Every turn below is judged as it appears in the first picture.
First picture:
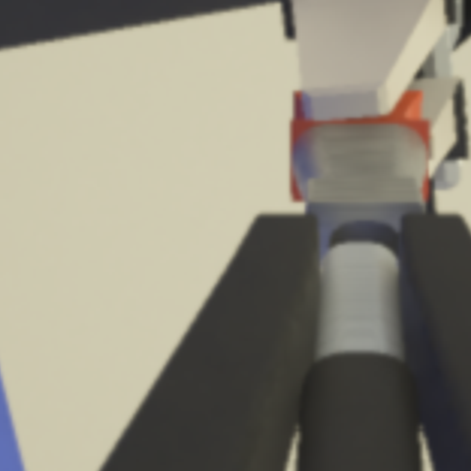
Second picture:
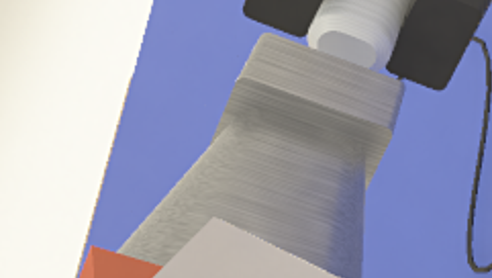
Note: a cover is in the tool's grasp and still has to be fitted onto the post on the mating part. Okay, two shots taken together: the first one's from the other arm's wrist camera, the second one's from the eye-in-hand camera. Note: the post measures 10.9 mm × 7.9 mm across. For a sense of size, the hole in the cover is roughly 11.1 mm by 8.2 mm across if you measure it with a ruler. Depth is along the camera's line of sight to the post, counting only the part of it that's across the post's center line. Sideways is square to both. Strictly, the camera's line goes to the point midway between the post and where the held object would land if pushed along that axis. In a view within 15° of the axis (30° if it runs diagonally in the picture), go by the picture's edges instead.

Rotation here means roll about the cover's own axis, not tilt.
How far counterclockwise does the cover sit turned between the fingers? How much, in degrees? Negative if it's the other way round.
-6.8
